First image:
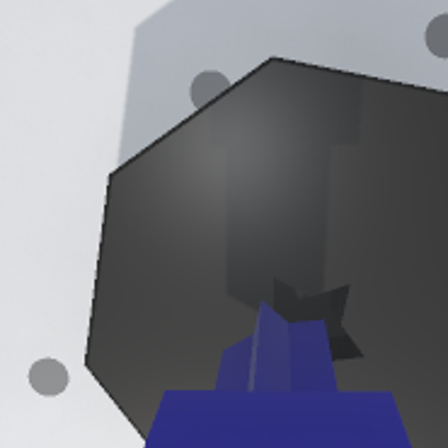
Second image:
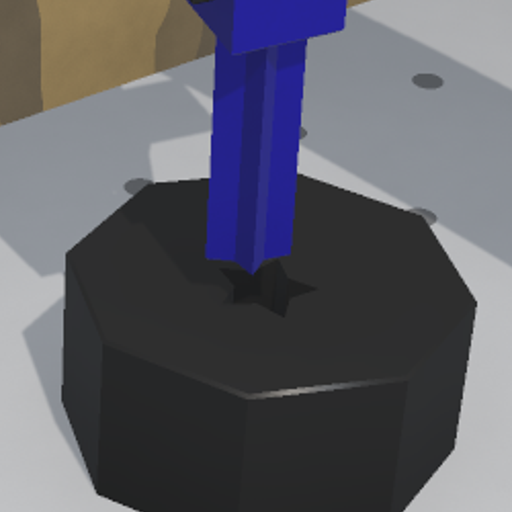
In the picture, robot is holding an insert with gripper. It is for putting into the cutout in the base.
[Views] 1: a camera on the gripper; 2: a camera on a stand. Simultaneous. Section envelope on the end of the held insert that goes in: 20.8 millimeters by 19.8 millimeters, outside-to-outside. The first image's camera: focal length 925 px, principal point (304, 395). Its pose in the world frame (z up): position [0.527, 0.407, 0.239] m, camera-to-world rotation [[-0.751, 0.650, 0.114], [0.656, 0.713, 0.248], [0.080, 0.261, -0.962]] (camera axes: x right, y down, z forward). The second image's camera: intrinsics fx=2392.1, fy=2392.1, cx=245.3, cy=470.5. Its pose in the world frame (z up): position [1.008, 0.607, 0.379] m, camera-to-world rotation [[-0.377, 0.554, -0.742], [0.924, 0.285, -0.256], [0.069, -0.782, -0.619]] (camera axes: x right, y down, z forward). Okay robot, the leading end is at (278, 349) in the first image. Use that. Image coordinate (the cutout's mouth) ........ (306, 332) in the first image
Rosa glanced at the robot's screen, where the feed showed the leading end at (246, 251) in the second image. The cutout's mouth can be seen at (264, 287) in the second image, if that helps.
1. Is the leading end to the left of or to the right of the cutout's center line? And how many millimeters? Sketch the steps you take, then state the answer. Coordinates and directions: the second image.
Leading end at (246, 251), cutout at (264, 287)
Gap along the axis ≈ 12.6 mm
Pushed straight in, it lands at (242, 294)
Its miss has a component of 21.2 px to the left
Scale that way ≈ 4.03 px/mm
Offset = 21.2 / 4.03 = 5.3 mm
Answer: 5.3 mm left
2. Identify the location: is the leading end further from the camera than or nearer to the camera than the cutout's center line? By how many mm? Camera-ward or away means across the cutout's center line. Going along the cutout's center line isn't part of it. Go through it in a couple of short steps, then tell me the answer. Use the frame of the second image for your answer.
The second image: leading end at (246, 251), cutout at (264, 287)
The first image: leading end at (278, 349), cutout at (306, 332)
Let g be the gap along the axis, d the offset away from the second image's camera, and s the offset to the right in the second image
s ≈ -5.3 mm
In the second image it looks 8.2 mm out along the axis: 0.83 g + 0.56 d = 8.2
In the first image it looks -6.3 mm across the axis (right is positive): 0.79 d + 0.62 s = -6.3
Solving: g = 12.5 mm, d = -3.8 mm
Answer: 3.8 mm nearer
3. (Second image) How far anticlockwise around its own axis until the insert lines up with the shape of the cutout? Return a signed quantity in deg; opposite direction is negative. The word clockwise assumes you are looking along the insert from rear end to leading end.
13
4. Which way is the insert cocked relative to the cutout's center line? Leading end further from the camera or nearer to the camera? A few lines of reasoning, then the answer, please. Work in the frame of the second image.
If it were straight, the insert would be seen about 57° from end-on
It's seen about 52° from end-on
Its rear end leans 57 - 52 = 5° nearer to the camera, so its leading end points further from the camera
Answer: Further
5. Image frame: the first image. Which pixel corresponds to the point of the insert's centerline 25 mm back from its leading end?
(278, 388)
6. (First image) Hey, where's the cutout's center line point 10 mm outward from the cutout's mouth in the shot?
(310, 342)
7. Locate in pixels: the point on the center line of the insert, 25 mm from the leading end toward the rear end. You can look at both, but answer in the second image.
(251, 167)
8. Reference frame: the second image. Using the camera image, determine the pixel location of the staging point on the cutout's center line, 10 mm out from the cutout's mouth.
(267, 253)
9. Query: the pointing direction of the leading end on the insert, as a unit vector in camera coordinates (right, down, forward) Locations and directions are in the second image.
[-0.05, 0.73, 0.68]
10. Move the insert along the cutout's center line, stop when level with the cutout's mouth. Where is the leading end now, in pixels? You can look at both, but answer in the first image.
(275, 336)
